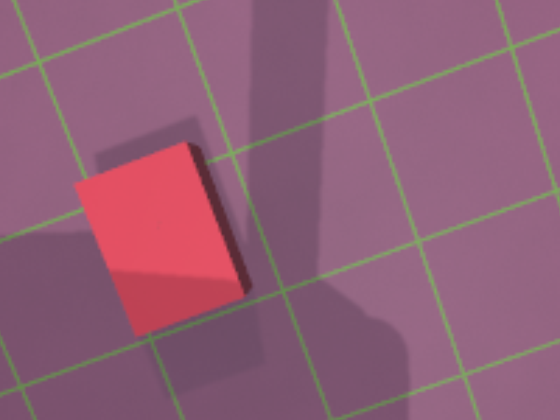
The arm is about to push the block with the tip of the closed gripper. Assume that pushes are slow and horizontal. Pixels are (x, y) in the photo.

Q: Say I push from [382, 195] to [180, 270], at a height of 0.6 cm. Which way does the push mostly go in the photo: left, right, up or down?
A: left

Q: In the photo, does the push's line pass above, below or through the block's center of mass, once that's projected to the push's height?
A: Below it

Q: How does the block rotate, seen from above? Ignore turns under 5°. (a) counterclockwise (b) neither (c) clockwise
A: c
